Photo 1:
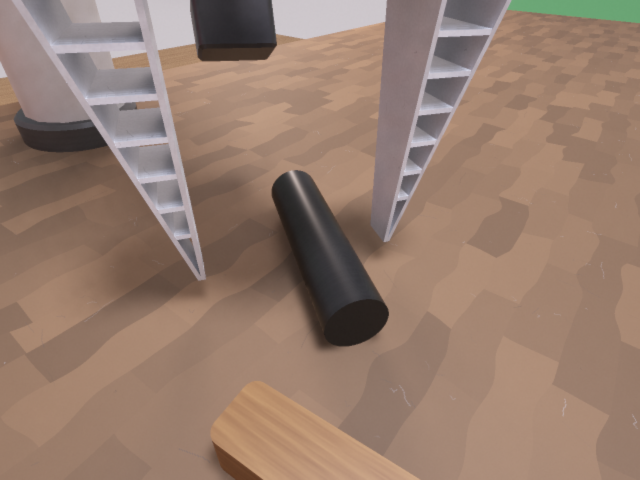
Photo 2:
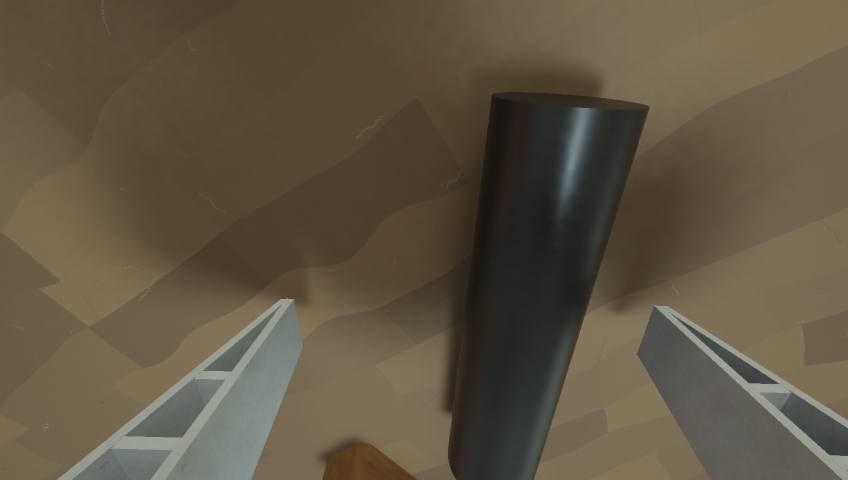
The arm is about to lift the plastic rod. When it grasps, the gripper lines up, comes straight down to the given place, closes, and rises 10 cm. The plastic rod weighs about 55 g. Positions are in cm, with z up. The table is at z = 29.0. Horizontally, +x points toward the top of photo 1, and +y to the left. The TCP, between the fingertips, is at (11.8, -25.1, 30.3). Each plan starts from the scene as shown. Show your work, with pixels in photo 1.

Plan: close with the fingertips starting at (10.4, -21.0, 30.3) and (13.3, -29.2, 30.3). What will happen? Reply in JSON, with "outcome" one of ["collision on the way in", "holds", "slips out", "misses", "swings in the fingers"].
Open fingertips: (204, 268) and (376, 233)
Their height above the table: 1.3 cm
Way in: clear.
The fingers overlap it by 1.4 cm from their tips.
Width at the pads: 2.6 cm
Once gripped, the pads press on it head-on.
Weight: about 55 g
Center of mass: (318, 243), 0.1 cm horizontally from the middle of where it's gripped
The pads can hold that.
Answer: {"outcome": "holds"}

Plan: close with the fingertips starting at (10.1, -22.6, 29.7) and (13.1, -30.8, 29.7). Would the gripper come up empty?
Open fingertips: (240, 283) and (405, 245)
Their height above the table: 0.7 cm
Way in: clear.
The fingers overlap it by 2.0 cm from their tips.
Width at the pads: 2.7 cm
Once gripped, the pads press on it head-on.
Weight: about 55 g
Center of mass: (318, 243), 0.9 cm horizontally from the middle of where it's gripped
The pads can hold that.
Answer: No

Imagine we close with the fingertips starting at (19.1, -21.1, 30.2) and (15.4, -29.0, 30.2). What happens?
Open fingertips: (239, 178) and (368, 213)
Their height above the table: 1.2 cm
Way in: clear.
The fingers overlap it by 1.6 cm from their tips.
They meet a corner or a slope.
That's too steep for friction to hold.
Answer: It slips out as the fingers close.

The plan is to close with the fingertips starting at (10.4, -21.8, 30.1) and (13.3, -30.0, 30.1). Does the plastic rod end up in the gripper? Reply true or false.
Open fingertips: (221, 272) and (390, 237)
Their height above the table: 1.1 cm
Way in: clear.
The fingers overlap it by 1.7 cm from their tips.
Width at the pads: 2.7 cm
Once gripped, the pads press on it head-on.
Weight: about 55 g
Center of mass: (318, 243), 0.3 cm horizontally from the middle of where it's gripped
The pads can hold that.
Answer: true

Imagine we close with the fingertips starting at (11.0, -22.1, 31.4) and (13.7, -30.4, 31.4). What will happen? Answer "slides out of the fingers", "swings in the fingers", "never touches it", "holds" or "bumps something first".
Open fingertips: (228, 241) and (401, 212)
Their height above the table: 2.4 cm
Way in: clear.
The fingers overlap it by 0.3 cm from their tips.
They meet a corner or a slope.
That's too steep for friction to hold.
Answer: slides out of the fingers

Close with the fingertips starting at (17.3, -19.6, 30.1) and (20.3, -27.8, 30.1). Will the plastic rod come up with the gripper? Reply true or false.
Open fingertips: (209, 192) and (342, 172)
Their height above the table: 1.1 cm
Way in: clear.
Between the pads: nothing. They close 0.8 cm to the side of it.
Answer: false
